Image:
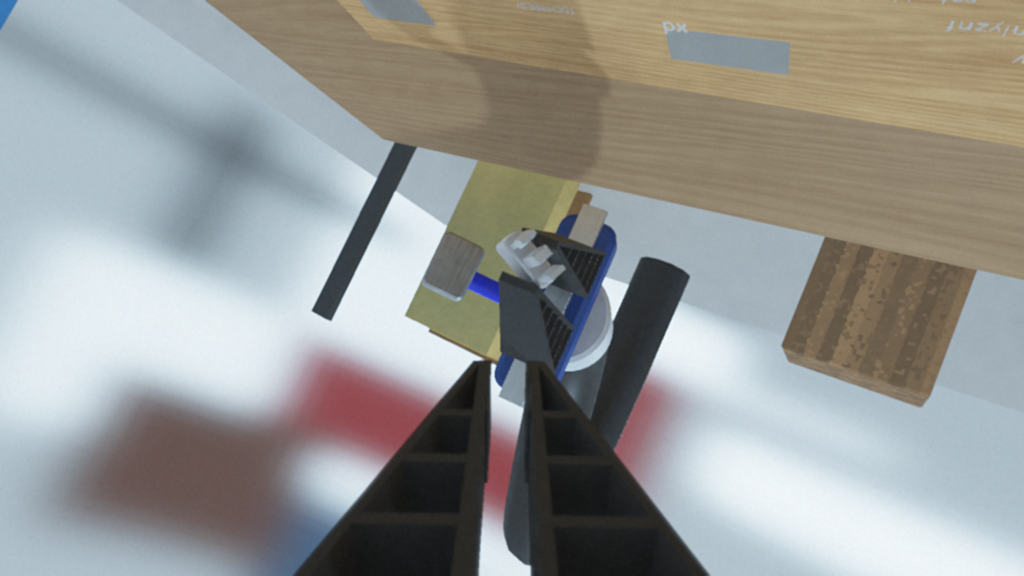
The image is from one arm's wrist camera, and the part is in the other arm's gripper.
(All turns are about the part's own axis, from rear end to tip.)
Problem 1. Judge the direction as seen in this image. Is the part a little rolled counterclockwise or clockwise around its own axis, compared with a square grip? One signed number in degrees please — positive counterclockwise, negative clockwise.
-25
